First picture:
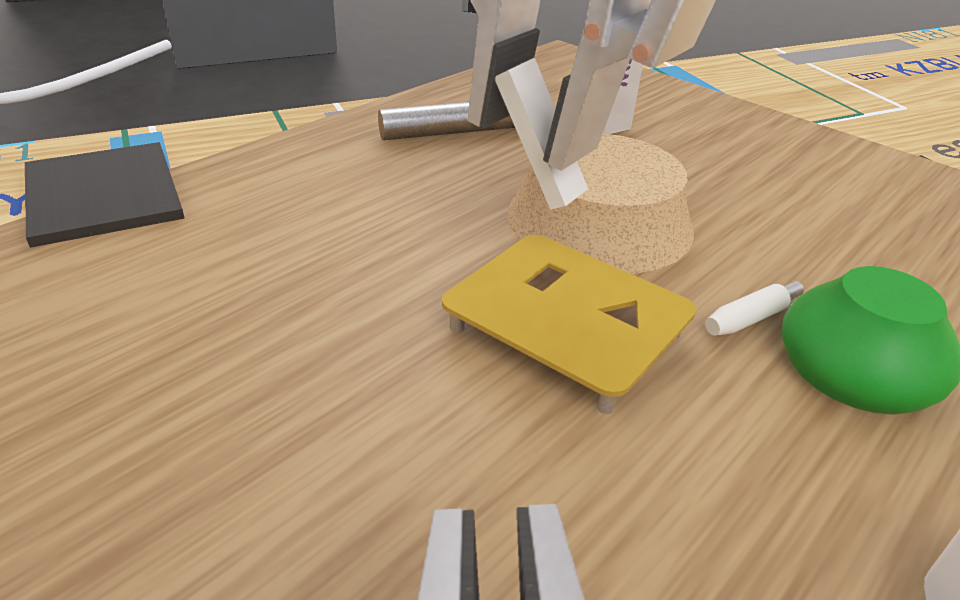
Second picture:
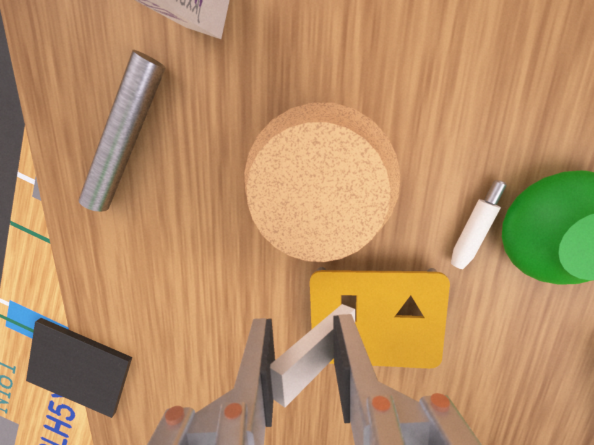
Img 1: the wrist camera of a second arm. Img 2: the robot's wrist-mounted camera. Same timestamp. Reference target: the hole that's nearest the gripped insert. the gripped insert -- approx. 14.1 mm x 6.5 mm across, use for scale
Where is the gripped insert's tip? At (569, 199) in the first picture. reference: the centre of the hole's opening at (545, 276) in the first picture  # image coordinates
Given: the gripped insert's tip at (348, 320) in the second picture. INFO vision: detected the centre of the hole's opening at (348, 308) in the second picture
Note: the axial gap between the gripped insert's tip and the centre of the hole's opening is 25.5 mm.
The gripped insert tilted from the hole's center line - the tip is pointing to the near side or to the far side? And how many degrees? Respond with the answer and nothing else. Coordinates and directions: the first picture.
near side, 16°
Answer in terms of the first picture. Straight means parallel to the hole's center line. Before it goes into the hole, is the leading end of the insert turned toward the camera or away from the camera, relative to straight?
toward
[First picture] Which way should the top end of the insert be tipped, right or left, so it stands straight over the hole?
It should be tipped right.
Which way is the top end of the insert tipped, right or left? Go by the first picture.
It's tipped left.
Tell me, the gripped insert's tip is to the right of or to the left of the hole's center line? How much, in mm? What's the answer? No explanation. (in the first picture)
right, 4.6 mm
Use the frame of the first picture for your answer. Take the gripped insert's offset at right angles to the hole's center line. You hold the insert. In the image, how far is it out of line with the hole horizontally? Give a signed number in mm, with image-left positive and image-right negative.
-4.6 mm
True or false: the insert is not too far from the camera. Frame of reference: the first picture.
False
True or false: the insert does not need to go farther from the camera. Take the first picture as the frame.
True
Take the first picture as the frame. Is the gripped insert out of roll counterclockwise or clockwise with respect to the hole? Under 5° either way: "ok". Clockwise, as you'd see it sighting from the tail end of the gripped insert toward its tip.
ok
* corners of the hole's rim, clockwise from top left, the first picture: (523, 281), (548, 262), (567, 270), (542, 290)
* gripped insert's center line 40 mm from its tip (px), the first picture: (521, 84)
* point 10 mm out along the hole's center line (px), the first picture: (548, 251)
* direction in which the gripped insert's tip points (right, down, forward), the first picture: [0.41, 0.87, 0.27]
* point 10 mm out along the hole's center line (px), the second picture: (349, 320)
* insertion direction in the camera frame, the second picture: [0.13, -0.31, 0.94]
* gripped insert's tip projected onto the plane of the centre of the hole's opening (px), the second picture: (347, 290)
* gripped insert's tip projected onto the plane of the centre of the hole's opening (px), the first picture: (560, 262)
